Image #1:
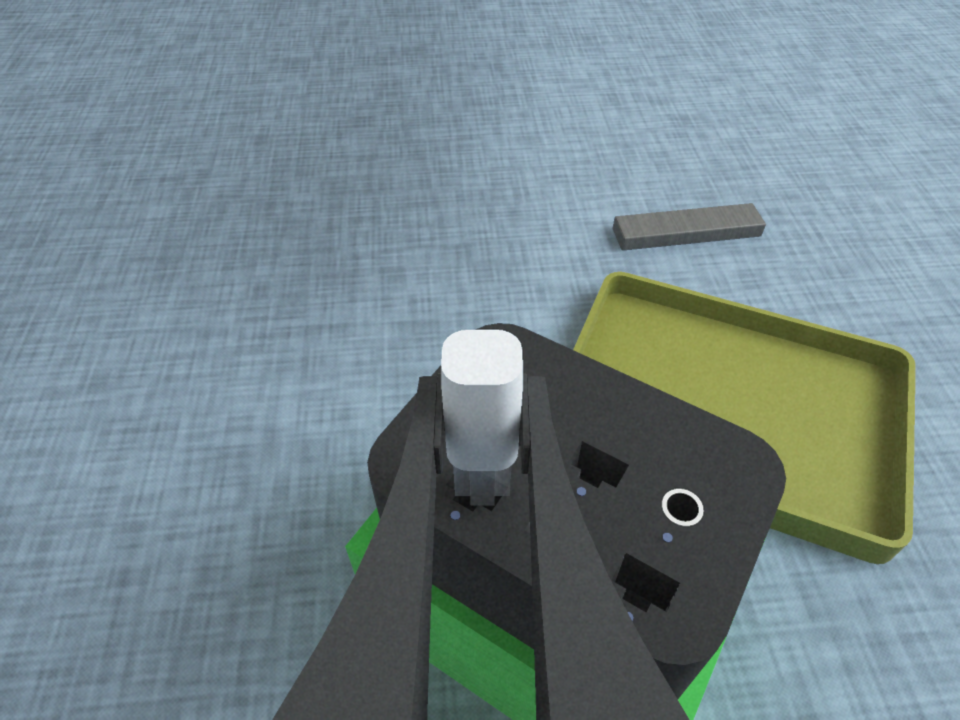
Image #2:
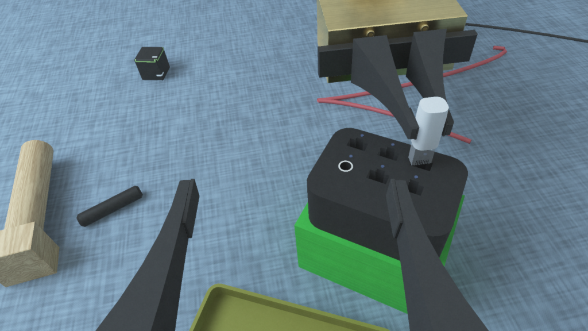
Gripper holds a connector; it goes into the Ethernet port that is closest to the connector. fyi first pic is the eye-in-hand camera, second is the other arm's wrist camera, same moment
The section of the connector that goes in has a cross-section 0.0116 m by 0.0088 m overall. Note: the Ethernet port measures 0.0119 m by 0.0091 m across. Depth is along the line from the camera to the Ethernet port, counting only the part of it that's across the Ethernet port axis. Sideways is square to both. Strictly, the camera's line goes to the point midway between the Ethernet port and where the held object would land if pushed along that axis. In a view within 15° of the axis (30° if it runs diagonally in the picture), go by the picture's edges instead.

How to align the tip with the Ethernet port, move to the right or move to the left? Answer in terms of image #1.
Left

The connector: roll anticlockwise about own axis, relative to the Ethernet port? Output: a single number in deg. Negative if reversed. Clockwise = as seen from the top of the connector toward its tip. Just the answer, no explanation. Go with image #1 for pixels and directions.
+32

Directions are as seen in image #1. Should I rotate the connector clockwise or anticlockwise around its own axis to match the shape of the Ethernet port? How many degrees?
32° clockwise

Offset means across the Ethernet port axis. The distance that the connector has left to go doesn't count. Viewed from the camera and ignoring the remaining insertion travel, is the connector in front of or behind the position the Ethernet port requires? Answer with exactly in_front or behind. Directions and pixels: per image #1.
in_front

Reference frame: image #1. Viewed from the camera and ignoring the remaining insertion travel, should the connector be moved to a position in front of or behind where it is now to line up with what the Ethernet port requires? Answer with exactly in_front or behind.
behind
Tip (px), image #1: (482, 483)
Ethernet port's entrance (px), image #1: (476, 486)
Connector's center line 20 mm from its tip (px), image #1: (482, 431)
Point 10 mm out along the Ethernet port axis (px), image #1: (476, 462)
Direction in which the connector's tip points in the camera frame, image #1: [0.00, 0.65, 0.76]
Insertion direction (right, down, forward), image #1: [0.00, 0.65, 0.76]
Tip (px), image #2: (419, 160)
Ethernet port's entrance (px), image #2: (421, 164)
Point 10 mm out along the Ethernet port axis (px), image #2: (424, 152)
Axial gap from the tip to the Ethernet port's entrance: 3 mm
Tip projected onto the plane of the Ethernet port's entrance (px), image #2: (418, 163)
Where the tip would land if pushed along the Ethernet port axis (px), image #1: (482, 489)
